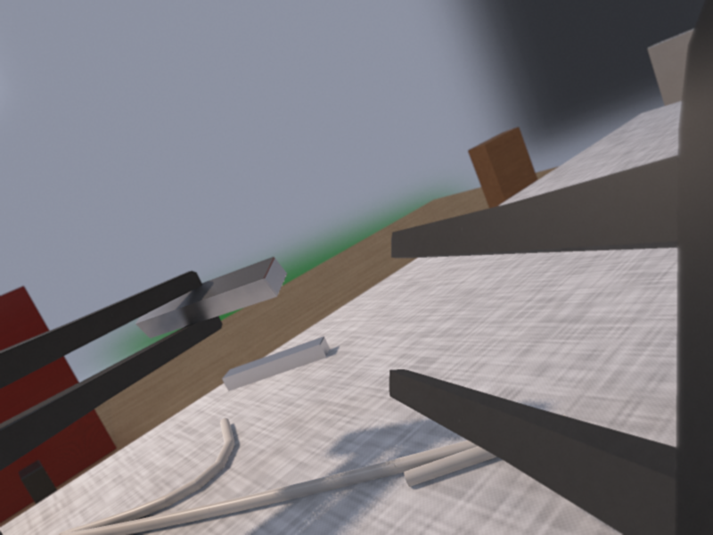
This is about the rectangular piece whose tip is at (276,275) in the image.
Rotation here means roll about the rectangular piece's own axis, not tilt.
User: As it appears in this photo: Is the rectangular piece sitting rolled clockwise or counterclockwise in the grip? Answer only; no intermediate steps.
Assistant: Counterclockwise
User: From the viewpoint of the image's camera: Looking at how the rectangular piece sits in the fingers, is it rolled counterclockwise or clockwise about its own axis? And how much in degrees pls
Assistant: Counterclockwise, 21°
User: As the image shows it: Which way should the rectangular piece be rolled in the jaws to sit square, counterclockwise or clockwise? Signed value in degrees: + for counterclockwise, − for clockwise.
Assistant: -21
